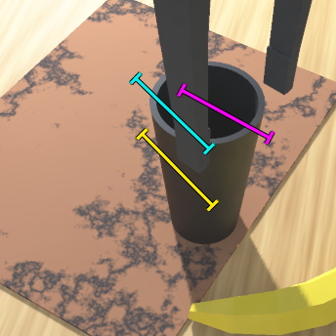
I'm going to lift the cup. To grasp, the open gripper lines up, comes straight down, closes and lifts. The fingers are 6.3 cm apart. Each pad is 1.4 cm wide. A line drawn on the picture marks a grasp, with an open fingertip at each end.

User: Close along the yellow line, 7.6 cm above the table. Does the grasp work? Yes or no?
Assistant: No
